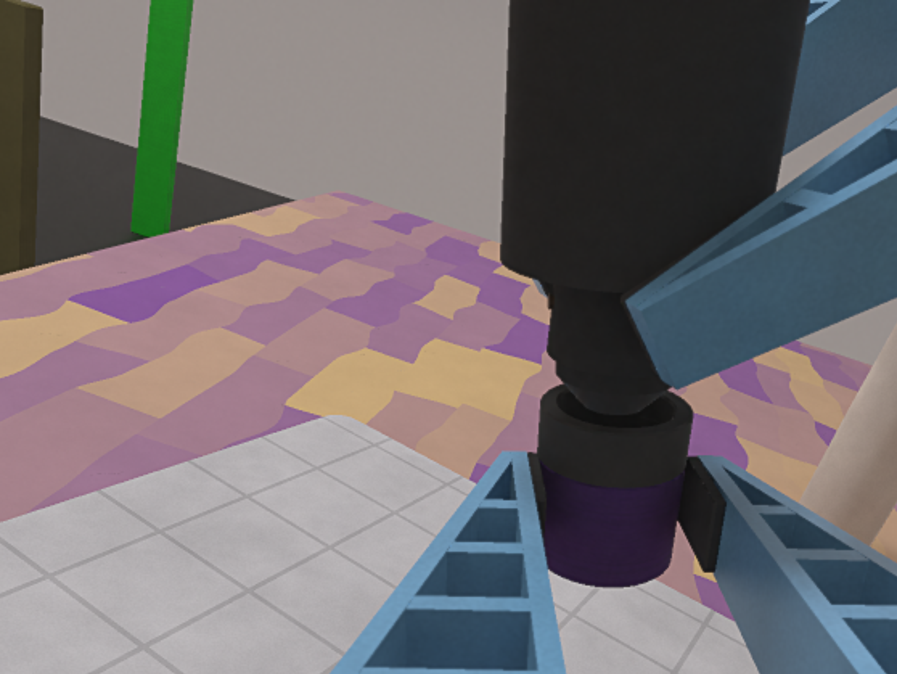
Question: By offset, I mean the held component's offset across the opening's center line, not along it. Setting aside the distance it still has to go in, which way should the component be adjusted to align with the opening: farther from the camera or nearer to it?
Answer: Farther
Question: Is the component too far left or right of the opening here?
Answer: left
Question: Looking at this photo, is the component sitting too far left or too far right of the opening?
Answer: It's sitting too far left.
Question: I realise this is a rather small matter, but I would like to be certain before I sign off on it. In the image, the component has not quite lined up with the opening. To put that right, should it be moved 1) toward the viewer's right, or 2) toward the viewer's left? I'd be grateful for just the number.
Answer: 1
